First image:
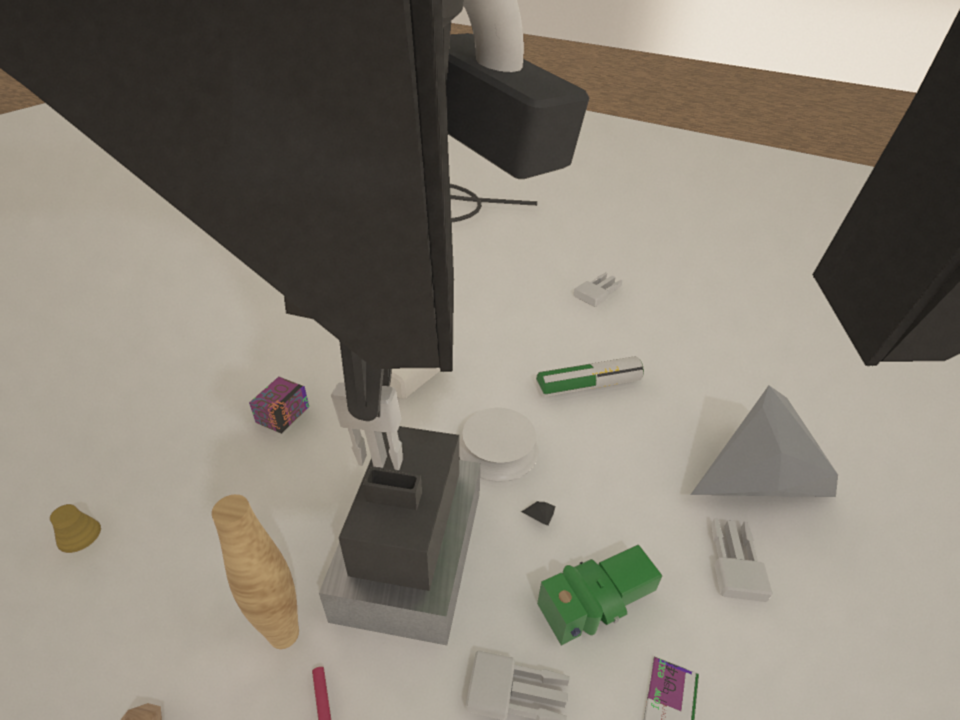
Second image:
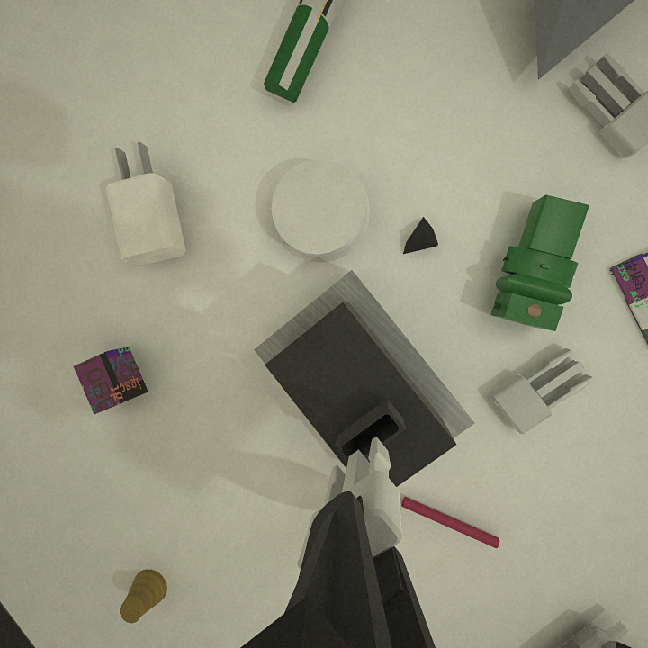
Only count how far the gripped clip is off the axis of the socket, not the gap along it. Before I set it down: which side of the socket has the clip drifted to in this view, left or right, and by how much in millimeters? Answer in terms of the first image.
Left, 3.9 millimeters

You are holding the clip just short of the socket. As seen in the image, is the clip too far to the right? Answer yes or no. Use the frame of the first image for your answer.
No

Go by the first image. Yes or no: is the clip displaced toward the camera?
No

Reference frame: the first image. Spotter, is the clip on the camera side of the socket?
No

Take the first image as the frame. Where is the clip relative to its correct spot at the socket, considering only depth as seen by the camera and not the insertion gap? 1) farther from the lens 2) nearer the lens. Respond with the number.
1

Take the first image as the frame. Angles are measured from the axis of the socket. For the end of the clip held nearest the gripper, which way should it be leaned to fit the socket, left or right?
right

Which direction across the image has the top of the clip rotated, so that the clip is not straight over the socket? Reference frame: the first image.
Left

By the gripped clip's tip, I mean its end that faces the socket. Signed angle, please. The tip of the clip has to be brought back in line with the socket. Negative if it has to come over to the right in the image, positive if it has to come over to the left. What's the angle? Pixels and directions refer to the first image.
4°
